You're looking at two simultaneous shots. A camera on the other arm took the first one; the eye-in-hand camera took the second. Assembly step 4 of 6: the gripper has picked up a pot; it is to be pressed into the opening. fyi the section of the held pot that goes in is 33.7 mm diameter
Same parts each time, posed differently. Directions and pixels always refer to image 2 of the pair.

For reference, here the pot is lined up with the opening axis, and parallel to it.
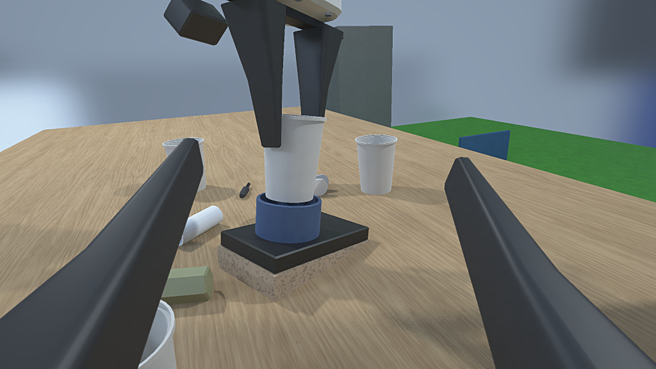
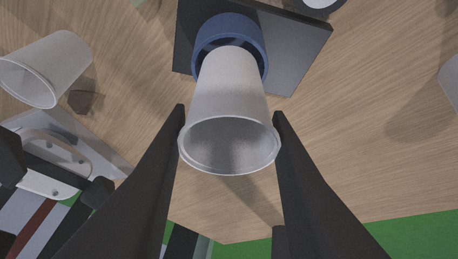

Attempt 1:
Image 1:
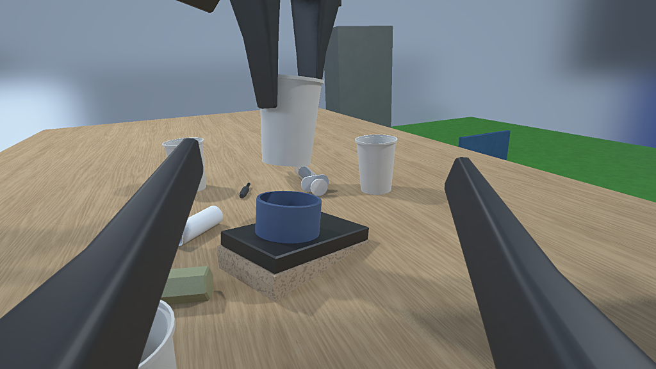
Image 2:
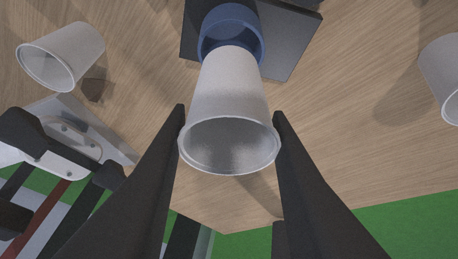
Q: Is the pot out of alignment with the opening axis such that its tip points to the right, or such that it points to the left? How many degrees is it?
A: 0°
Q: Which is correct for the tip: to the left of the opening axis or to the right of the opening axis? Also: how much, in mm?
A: left, 1 mm
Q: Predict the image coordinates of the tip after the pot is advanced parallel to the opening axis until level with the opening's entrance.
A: (230, 48)
